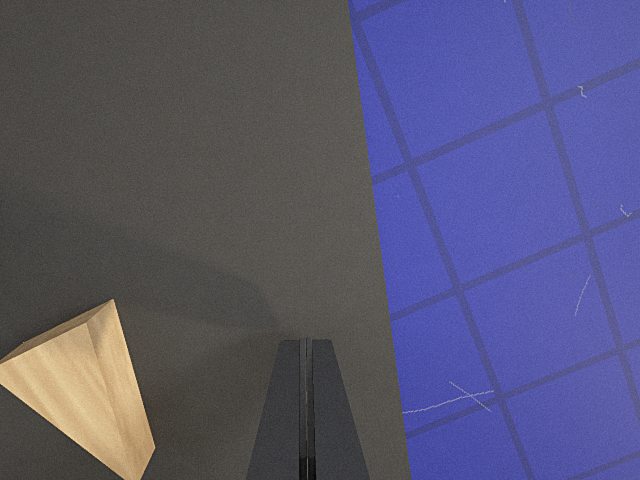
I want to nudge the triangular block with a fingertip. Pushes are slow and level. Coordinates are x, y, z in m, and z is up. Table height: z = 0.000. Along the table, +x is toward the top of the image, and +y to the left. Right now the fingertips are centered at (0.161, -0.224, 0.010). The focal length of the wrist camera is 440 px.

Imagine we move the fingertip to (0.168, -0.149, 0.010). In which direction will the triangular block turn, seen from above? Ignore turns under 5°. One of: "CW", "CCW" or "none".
CCW

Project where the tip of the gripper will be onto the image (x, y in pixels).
(58, 332)

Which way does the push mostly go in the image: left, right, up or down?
left

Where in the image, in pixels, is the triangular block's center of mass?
(85, 380)

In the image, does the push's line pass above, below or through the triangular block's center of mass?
Above it

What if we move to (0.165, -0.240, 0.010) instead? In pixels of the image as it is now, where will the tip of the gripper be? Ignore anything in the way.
(355, 336)

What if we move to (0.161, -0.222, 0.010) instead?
(297, 350)
